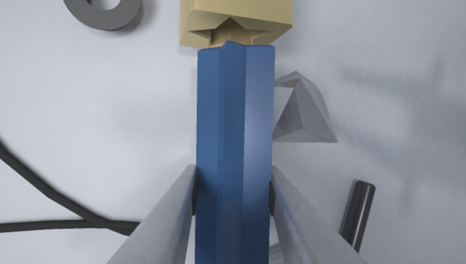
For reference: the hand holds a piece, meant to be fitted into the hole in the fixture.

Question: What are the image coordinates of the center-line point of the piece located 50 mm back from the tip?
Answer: (235, 154)
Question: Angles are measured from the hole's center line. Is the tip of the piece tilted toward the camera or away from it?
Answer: toward
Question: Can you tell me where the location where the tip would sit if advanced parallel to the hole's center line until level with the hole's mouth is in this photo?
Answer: (238, 32)
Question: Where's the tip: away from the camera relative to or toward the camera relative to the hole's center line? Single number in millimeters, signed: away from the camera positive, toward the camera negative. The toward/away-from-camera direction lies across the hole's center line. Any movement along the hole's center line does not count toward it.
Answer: -5.2
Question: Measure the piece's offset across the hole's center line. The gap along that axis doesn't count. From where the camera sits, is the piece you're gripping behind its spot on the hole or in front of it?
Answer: In front
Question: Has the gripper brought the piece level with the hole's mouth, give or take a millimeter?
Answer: no
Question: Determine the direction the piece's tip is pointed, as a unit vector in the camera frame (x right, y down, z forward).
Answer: [0.02, -1.00, -0.06]
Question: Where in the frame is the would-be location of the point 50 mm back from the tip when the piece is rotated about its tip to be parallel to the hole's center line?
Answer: (236, 155)
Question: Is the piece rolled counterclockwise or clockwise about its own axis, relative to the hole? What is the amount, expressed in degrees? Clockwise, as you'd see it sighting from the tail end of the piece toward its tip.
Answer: counterclockwise, 16°
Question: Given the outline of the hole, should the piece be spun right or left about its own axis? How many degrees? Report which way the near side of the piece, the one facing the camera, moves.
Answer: right, 16°
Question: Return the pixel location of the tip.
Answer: (237, 49)
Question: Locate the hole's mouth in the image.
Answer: (230, 36)
